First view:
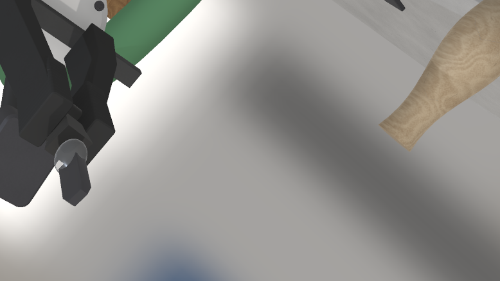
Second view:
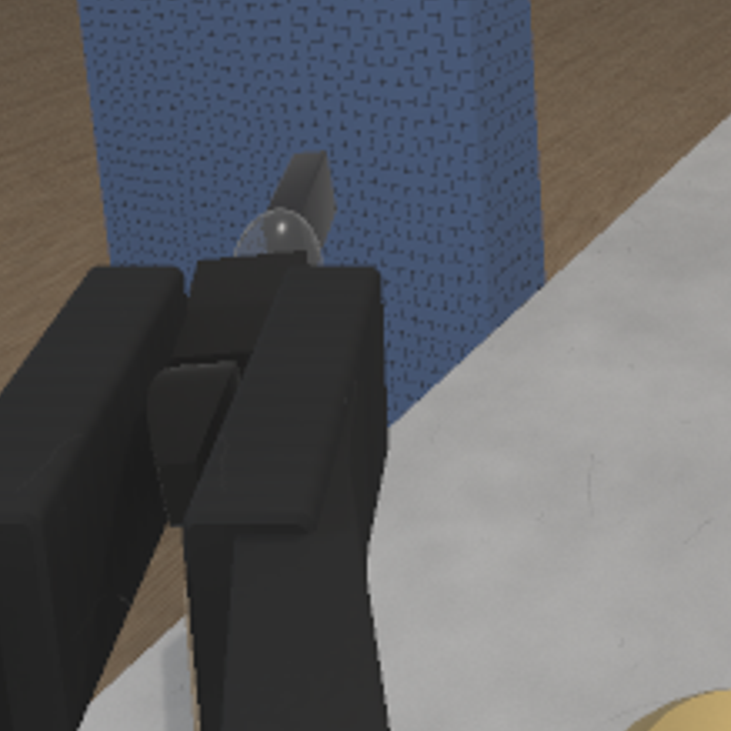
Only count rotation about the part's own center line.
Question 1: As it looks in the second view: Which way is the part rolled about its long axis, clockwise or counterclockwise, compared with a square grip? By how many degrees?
counterclockwise, 6°
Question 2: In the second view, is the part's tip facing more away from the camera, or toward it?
away
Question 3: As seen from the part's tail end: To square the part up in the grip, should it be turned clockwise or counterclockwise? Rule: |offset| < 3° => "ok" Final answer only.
clockwise
